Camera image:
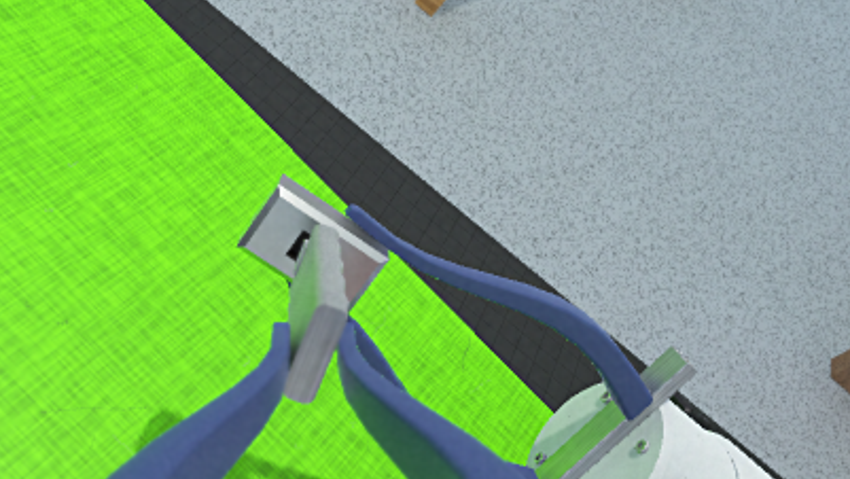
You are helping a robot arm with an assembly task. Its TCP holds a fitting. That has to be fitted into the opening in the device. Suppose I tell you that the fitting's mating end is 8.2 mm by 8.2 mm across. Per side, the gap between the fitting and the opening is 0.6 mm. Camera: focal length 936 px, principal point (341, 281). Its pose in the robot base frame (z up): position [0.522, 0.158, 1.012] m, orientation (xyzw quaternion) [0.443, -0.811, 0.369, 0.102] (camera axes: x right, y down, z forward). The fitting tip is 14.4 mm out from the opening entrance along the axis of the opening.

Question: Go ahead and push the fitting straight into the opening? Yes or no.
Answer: No. Swing the fitting's tail end 2 degrees to the left and 5 degrees further from the camera, pivoting on its tip. Roll it 13 degrees clockwise, as seen from its tail end. Move the fitting 2.0 mm to the left and 3.3 mm further from the camera. Then push it straight in.

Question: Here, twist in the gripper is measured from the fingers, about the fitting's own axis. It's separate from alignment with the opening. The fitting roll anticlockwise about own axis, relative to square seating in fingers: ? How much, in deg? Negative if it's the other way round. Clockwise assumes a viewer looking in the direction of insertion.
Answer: -22

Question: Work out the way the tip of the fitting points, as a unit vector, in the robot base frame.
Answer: [0.38, -0.73, -0.57]

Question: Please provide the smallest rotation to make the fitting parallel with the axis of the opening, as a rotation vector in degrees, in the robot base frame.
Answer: [-5, -3, 0]

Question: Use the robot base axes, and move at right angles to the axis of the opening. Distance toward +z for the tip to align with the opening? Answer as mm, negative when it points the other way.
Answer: -3.4
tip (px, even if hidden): (313, 257)
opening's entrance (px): (307, 251)
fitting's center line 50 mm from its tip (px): (314, 309)
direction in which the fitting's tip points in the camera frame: [-0.03, -0.26, 0.97]
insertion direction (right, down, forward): [0.03, -0.34, 0.94]
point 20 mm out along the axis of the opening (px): (303, 273)
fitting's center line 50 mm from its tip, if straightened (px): (301, 327)
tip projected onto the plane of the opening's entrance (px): (316, 241)
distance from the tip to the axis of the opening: 3.9 mm
